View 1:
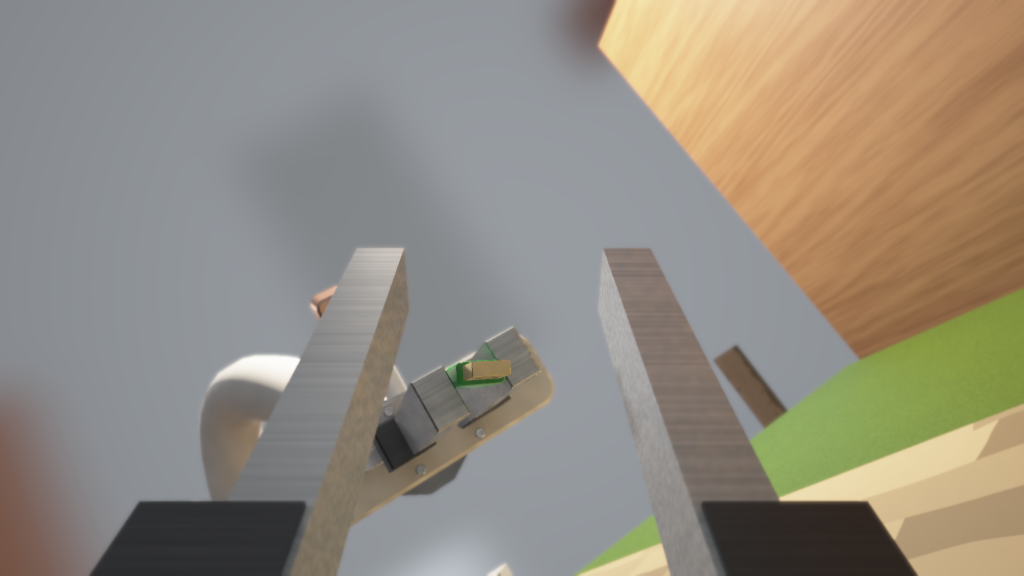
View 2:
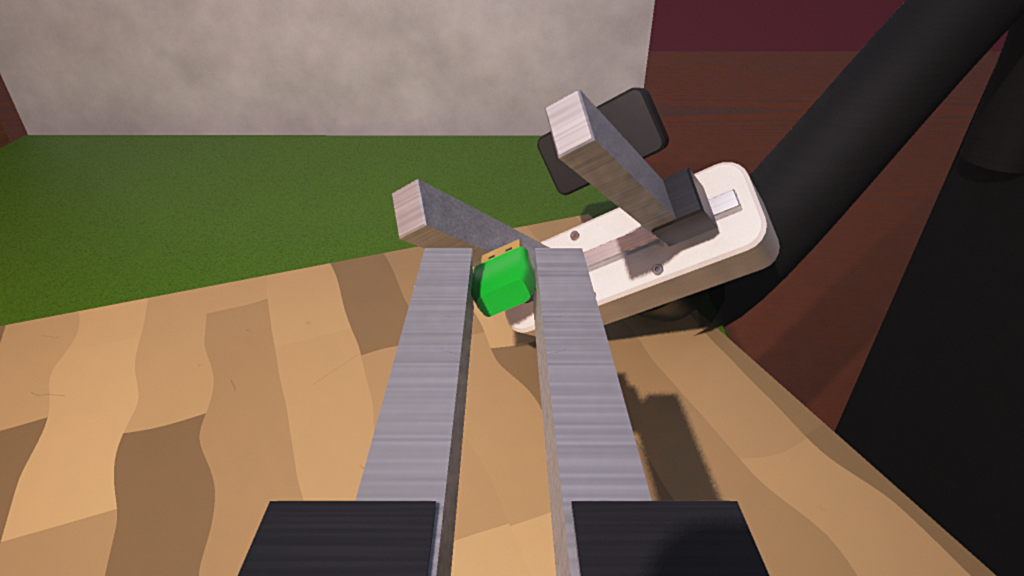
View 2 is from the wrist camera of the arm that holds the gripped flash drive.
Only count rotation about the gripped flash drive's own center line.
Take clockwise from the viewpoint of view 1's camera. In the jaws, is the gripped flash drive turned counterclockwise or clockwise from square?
clockwise
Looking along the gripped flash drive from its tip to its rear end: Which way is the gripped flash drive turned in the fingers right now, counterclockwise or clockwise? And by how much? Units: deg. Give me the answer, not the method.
clockwise, 25°
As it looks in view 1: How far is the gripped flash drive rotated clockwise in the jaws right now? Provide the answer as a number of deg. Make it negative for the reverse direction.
25
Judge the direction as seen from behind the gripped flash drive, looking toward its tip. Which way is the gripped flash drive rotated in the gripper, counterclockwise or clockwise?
counterclockwise
